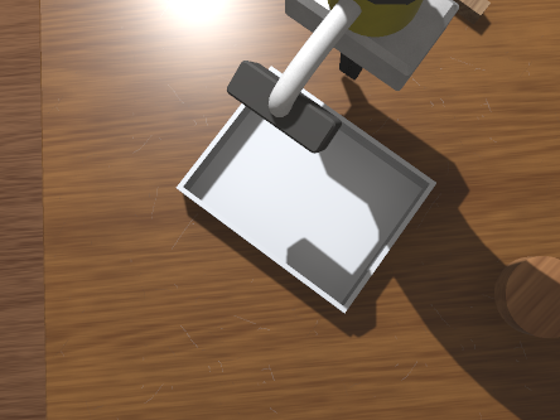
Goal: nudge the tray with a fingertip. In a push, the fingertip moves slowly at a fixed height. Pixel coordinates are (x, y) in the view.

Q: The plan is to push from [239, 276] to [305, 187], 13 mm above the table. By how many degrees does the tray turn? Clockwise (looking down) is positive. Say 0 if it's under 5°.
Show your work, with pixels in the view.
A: In the view, it goes mostly up.
The center of mass is at [305, 189].
The push's line passes through the center of mass.
Pushing up, through the center of mass, slides it with almost no turn.
Answer: 0
